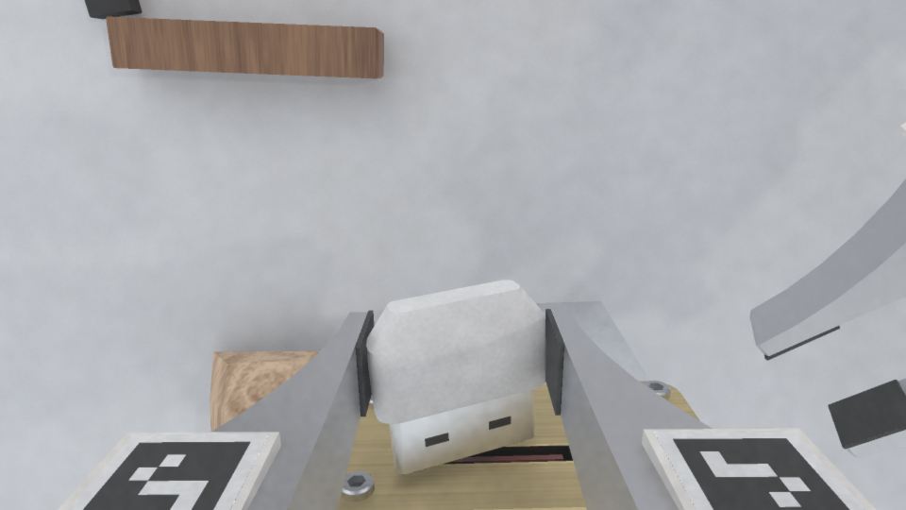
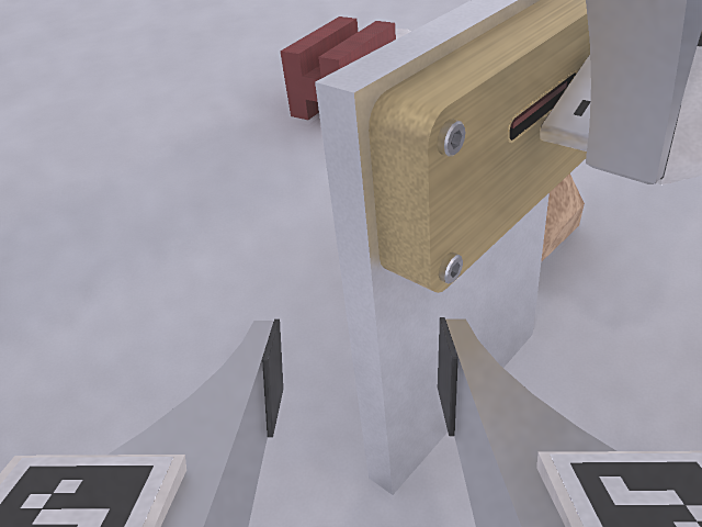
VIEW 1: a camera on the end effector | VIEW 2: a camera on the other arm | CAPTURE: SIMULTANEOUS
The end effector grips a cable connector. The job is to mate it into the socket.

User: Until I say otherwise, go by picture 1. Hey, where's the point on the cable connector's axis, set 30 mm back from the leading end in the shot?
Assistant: (455, 300)
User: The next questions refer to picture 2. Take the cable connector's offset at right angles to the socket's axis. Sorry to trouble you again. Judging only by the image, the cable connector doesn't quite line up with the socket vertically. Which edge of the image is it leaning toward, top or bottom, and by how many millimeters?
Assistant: Top, 3.9 mm
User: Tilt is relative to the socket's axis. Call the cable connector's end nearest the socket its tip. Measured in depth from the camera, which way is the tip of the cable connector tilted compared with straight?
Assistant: Toward the camera
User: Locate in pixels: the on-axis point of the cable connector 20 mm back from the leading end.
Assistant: (669, 110)
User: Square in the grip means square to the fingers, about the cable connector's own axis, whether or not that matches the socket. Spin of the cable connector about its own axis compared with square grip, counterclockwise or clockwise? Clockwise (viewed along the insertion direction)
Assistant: counterclockwise
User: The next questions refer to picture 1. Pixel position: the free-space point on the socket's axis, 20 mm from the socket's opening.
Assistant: (503, 359)
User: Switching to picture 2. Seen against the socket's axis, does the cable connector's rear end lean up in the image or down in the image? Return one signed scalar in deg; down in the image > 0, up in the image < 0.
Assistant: -1
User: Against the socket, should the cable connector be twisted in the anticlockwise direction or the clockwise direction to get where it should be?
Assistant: clockwise
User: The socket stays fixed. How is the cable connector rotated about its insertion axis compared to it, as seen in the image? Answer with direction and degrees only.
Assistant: counterclockwise 19 degrees
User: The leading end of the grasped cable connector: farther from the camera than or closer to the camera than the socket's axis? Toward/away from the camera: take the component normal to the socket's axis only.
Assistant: farther
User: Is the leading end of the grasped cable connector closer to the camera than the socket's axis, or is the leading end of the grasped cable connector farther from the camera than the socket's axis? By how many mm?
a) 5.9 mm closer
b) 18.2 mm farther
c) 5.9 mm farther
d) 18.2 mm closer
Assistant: c
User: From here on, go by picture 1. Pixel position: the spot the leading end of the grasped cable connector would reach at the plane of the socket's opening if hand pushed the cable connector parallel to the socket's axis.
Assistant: (467, 458)
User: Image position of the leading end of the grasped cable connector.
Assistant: (466, 450)
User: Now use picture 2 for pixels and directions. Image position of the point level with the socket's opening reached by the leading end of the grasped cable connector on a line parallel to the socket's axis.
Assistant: (561, 88)
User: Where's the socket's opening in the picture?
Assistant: (544, 104)
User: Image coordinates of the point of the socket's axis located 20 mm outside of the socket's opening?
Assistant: (642, 128)
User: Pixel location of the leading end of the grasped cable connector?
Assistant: (569, 90)
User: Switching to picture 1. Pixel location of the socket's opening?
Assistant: (504, 454)
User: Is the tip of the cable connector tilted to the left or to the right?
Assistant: The tip is tilted to the right.
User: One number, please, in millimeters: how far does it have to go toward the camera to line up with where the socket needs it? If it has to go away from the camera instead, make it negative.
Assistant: -1.1 mm
